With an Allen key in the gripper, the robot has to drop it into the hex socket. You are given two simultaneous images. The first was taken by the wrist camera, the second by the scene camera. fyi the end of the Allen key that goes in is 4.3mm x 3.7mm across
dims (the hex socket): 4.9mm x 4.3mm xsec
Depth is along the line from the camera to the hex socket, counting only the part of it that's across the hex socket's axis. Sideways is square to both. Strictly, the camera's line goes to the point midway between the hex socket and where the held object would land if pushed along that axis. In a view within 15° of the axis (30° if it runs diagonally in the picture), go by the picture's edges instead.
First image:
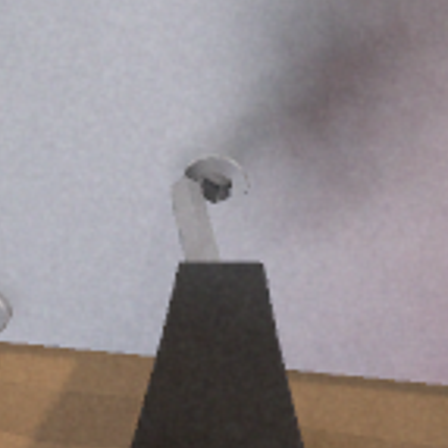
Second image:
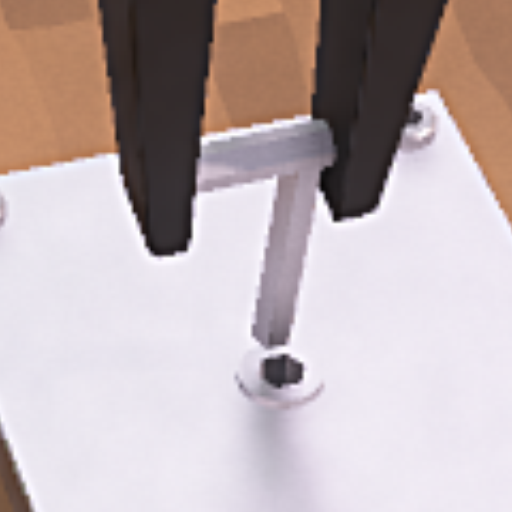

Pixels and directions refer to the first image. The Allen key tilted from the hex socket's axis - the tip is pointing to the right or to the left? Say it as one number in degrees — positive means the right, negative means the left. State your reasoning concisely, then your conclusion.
Tip at [185, 191]
10 mm back along its center line: [194, 229]
If it were straight, that would be at [169, 227]
The difference has a component of 24.0 px to the right
At about 8.34 px/mm, that's 24.0 / 8.34 = 2.9 mm
Its back end leans asin(2.9 / 10) = 17° that way, so its tip points to the left
=> -17

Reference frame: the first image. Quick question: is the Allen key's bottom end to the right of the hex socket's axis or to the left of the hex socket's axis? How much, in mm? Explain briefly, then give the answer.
Tip at [185, 191], hex socket at [214, 187]
Gap along the axis ≈ 2.0 mm
Pushed straight in, it lands at [188, 184]
Its miss has a component of 25.6 px to the left
Scale that way ≈ 7.85 px/mm
Offset = 25.6 / 7.85 = 3.3 mm
=> left, 3.3 mm

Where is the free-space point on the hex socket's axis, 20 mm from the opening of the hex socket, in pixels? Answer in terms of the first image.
[185, 262]

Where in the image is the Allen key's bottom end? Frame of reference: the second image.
[271, 332]

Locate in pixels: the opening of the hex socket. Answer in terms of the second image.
[281, 370]

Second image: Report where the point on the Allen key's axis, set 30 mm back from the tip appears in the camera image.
[301, 165]

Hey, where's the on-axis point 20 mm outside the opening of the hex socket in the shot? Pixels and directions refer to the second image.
[286, 214]

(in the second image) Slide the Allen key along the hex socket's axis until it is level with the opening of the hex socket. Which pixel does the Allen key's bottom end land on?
[271, 347]

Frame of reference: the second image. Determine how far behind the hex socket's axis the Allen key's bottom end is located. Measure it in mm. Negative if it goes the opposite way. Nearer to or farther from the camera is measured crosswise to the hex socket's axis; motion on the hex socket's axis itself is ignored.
+3.3
